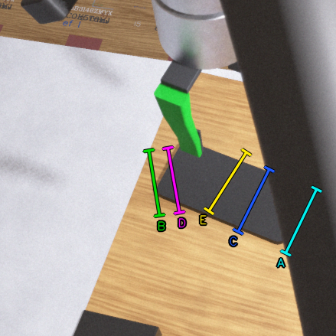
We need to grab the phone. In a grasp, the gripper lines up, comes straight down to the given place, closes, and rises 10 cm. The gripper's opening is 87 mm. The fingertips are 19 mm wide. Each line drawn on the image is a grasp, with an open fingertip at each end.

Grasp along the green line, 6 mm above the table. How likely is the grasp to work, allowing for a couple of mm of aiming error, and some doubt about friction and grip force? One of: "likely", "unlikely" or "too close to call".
unlikely
